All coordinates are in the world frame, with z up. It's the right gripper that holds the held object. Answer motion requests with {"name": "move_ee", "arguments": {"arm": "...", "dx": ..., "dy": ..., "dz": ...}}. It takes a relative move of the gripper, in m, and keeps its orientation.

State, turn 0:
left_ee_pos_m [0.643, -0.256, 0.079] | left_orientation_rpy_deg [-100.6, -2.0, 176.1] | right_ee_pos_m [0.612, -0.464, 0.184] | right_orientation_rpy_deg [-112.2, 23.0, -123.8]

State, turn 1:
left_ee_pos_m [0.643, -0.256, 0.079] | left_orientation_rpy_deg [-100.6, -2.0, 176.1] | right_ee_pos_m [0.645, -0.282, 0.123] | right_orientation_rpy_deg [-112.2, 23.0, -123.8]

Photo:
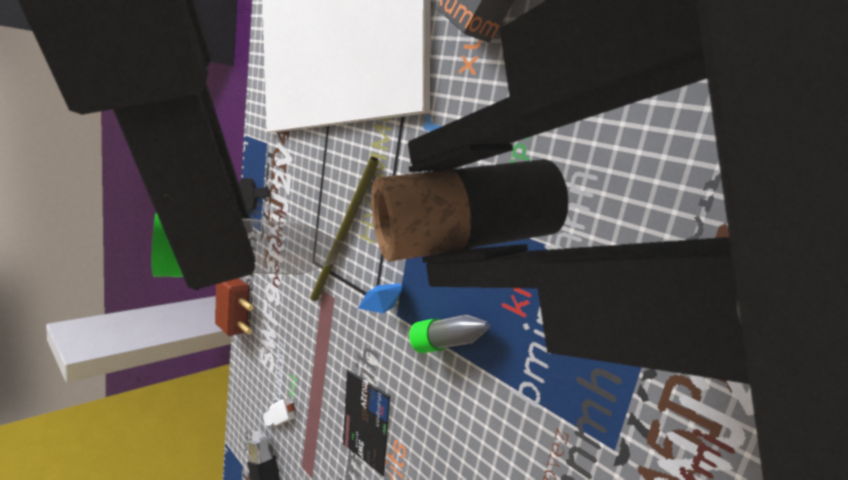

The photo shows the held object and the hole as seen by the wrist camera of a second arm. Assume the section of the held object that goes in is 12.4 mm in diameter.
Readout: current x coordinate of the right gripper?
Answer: 0.645 m

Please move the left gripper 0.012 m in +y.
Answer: {"name": "move_ee", "arguments": {"arm": "left", "dx": 0.000, "dy": 0.012, "dz": 0.000}}
